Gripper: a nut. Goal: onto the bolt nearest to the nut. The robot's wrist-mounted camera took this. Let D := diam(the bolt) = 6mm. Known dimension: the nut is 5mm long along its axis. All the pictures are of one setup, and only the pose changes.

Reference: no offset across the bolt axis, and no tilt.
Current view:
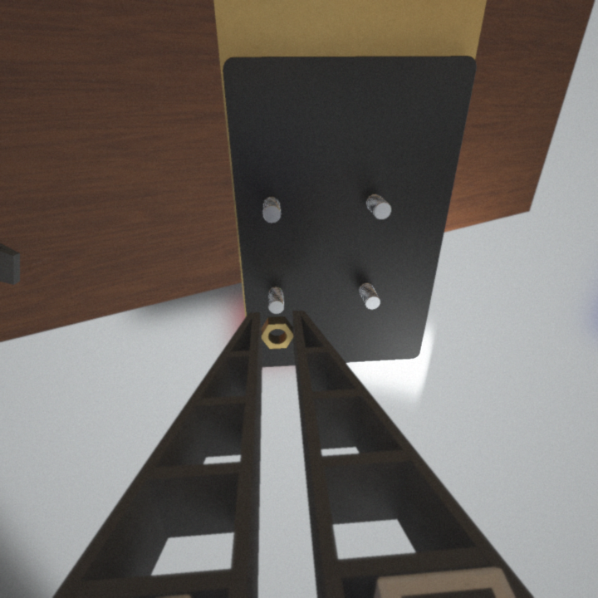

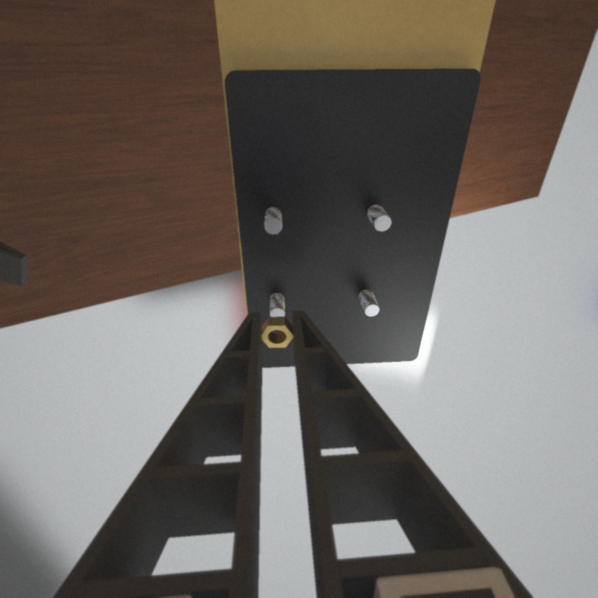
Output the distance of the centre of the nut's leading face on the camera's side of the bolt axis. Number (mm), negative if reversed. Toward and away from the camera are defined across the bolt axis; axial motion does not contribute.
5.0

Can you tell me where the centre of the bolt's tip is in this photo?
[277, 314]

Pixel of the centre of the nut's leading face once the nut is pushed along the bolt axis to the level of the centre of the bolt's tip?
[276, 303]

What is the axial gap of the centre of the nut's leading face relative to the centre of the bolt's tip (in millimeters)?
15.0
